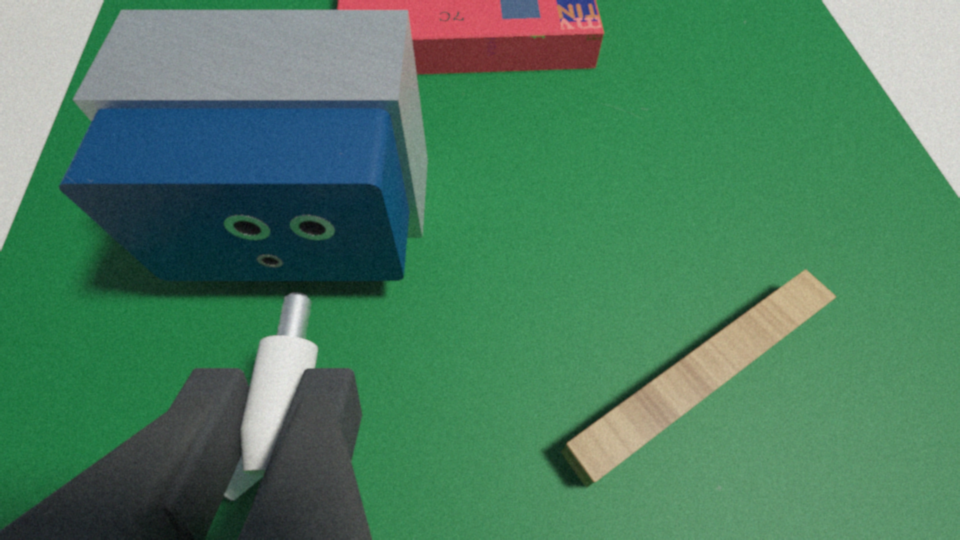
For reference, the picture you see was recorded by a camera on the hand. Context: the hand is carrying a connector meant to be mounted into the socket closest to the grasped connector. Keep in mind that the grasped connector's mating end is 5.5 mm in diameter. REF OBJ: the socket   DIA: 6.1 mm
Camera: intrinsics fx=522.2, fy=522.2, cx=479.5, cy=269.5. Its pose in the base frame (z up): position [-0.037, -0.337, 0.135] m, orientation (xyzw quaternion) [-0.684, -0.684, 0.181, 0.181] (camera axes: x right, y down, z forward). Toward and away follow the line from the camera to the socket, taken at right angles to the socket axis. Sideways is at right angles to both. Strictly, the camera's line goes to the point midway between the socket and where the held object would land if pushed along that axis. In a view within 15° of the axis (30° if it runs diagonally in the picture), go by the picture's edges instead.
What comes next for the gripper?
It's lined up and straight, so guide it straight in.
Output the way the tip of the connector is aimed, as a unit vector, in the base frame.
[-1.00, 0.00, 0.00]
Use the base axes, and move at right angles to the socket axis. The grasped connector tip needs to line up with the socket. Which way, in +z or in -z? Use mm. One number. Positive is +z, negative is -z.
-0.3
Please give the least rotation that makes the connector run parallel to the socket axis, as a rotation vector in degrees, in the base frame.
[0, 0, 0]
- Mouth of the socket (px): (312, 228)
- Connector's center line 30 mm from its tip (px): (270, 444)
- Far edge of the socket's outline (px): (311, 234)
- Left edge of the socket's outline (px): (298, 225)
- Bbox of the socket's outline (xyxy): [298, 220, 326, 235]
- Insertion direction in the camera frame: [0.00, -0.87, 0.49]
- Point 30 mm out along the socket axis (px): (288, 352)
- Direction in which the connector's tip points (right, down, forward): [0.00, -0.87, 0.49]
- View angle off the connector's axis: 65 degrees
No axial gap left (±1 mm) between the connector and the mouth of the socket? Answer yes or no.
No
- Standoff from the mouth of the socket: 17.8 mm
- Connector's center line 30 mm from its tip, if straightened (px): (270, 444)
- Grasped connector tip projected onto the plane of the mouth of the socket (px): (312, 227)
